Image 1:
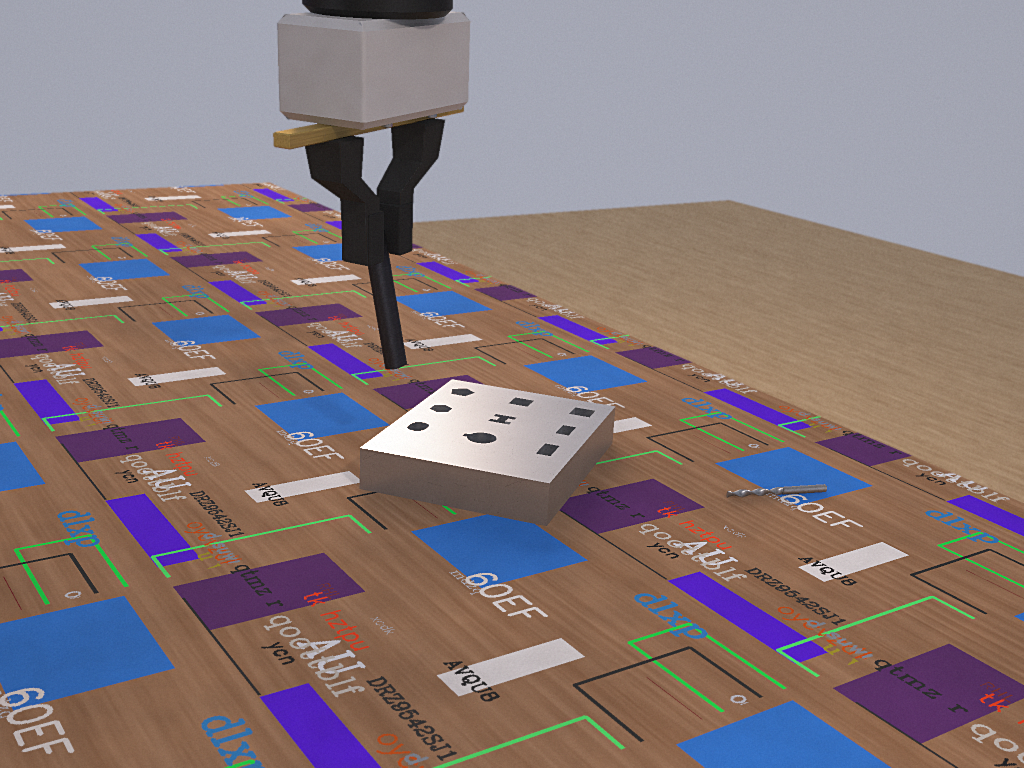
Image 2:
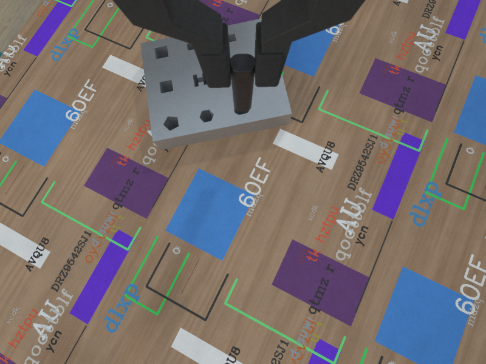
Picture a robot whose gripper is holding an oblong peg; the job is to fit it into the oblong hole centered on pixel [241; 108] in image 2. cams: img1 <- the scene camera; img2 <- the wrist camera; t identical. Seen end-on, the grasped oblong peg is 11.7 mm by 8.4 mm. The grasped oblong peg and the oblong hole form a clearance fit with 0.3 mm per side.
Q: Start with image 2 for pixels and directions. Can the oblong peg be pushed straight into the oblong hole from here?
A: Not yet. Swing the oblong peg's tail end 2.1° left and 10.9° away from the camera, pivoting on its leading end. Twist it 9.9° counterclockwise, as seen from its tail end. Shift the oblong peg 0.8 mm left and 12.0 mm away from the camera. Then push it straight in.
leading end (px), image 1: (396, 366)
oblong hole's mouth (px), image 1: (418, 426)
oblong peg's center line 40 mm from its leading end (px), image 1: (382, 282)
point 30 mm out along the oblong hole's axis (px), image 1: (420, 365)
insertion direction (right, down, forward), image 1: [-0.06, 0.95, 0.31]
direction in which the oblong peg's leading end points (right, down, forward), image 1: [0.13, 0.95, 0.27]
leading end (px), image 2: (242, 105)
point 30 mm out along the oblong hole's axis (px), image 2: (239, 87)
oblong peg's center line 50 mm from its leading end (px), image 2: (242, 74)
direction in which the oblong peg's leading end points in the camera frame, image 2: [0.00, 0.03, 1.00]
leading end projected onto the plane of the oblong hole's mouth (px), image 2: (244, 123)
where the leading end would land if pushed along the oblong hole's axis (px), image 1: (394, 422)
